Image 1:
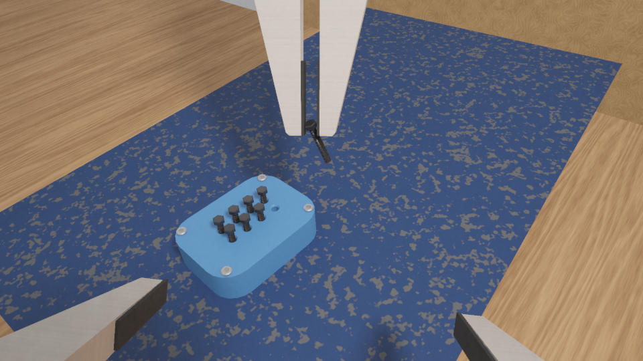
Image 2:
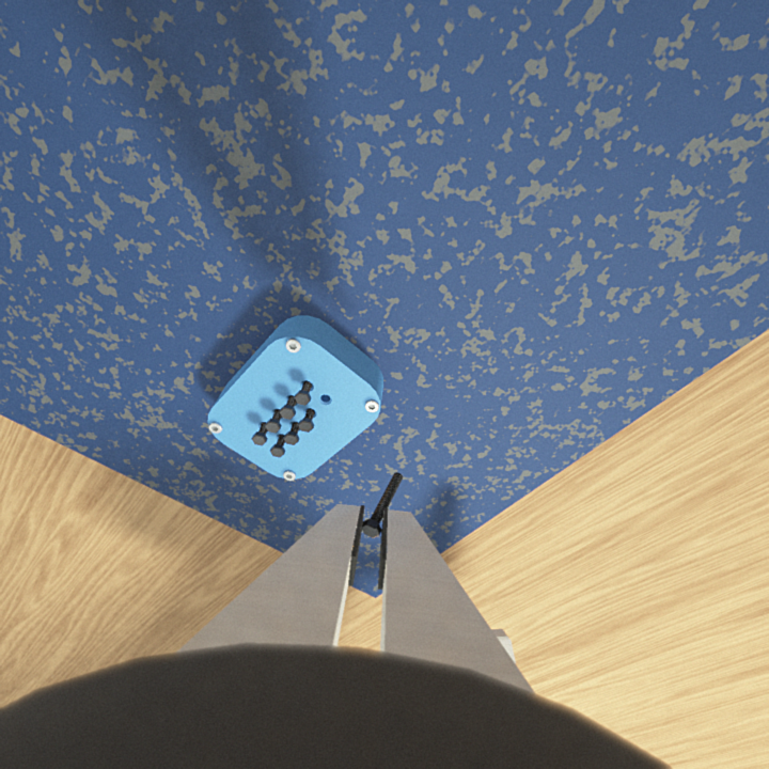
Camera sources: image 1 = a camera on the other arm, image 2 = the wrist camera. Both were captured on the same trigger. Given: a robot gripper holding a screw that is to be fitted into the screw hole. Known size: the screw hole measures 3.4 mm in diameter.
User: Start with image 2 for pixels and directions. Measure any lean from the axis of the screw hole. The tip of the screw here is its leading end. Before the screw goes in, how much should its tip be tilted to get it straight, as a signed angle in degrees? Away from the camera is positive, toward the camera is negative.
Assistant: +4°

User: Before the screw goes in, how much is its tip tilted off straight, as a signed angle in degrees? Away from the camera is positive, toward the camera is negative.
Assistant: -4°

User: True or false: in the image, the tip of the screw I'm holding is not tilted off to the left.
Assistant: True

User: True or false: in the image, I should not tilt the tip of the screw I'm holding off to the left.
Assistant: False

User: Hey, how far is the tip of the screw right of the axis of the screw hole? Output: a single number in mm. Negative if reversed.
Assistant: 27

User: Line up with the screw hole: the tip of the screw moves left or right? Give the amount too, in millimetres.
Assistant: 27 mm left

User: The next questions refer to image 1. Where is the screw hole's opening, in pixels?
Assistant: x=274, y=207

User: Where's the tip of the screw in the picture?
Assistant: x=328, y=160

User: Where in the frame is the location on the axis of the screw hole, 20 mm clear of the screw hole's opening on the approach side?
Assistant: x=269, y=176

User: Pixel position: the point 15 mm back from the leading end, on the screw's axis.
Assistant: x=314, y=133

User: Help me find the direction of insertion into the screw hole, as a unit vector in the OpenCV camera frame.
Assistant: [0.05, 0.75, 0.66]

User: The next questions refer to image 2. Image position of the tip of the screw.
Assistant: x=398, y=475

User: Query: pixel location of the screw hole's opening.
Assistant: x=325, y=399

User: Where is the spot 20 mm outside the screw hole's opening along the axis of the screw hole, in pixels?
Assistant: x=313, y=438

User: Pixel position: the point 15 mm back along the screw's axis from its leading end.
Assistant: x=378, y=514

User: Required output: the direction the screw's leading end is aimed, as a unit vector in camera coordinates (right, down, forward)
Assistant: [0.38, -0.54, 0.75]

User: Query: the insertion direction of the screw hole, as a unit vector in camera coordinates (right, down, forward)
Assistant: [0.07, -0.57, 0.82]

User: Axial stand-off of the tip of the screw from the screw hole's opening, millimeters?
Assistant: 30 mm

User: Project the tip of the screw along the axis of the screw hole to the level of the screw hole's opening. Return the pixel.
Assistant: x=402, y=410

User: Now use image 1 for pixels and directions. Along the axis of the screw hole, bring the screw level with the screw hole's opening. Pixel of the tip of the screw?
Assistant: x=330, y=211

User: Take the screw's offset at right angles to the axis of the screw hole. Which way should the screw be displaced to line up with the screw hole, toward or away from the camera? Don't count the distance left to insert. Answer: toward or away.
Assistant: away

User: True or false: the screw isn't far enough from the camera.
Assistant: True
